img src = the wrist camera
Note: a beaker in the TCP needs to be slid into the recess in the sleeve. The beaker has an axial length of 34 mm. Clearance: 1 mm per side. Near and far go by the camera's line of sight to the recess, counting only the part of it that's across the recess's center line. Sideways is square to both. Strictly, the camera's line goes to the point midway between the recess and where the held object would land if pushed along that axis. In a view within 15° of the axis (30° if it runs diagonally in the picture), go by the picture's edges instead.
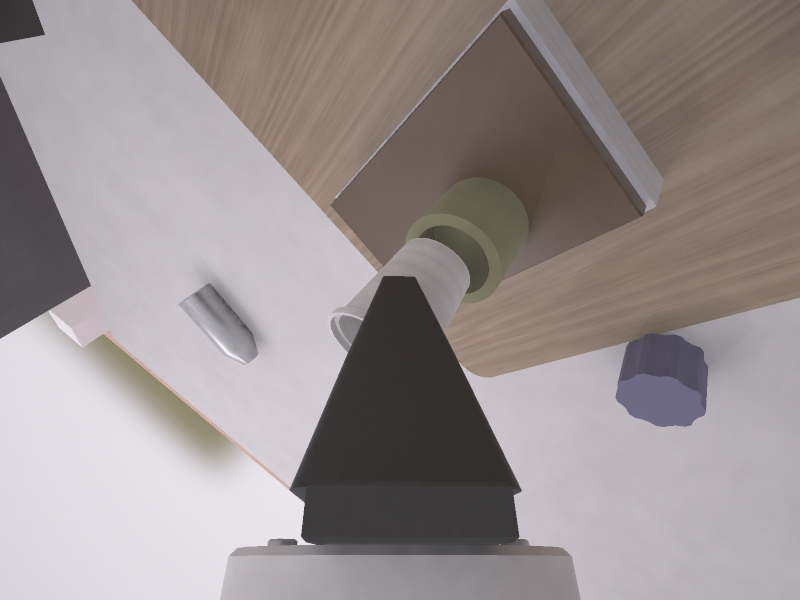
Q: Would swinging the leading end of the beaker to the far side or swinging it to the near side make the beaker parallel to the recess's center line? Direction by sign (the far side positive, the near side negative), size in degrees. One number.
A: 10
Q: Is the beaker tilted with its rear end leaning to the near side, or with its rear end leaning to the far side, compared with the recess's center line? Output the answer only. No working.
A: Far side
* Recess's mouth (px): (450,261)
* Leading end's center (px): (435,267)
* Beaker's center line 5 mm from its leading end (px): (427,278)
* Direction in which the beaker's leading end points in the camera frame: [0.53, -0.70, 0.47]
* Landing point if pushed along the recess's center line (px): (444,256)
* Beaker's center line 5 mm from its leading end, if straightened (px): (427,276)
